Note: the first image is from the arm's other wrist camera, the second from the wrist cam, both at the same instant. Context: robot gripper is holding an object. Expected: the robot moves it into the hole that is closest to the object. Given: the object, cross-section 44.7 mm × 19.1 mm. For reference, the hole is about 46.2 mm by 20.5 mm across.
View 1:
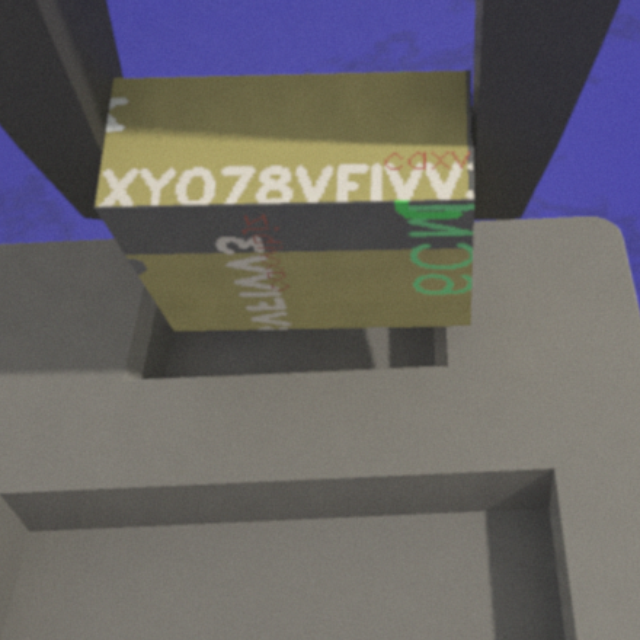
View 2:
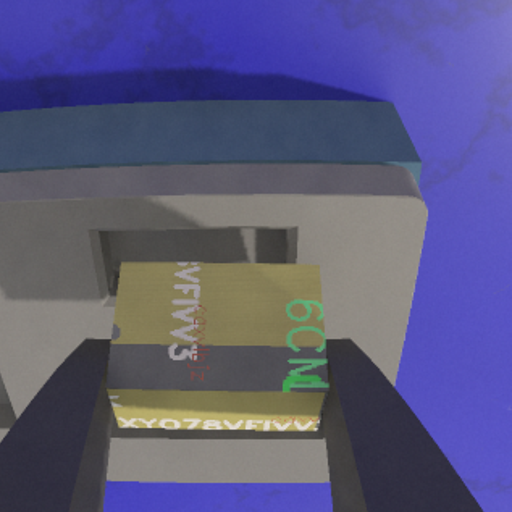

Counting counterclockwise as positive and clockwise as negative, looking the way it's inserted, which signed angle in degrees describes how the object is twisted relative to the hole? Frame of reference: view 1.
-2°
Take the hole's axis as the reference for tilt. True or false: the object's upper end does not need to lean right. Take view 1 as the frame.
false
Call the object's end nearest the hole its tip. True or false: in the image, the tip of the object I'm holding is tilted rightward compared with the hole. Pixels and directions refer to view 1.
True
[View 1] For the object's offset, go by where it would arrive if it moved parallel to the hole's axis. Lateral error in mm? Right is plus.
7 mm
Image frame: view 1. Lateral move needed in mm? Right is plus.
-7 mm
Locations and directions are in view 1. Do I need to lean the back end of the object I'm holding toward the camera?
No.
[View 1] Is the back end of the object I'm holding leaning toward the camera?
Yes.
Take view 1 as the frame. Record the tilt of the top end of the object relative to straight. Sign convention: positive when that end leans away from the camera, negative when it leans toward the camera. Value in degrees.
-15°
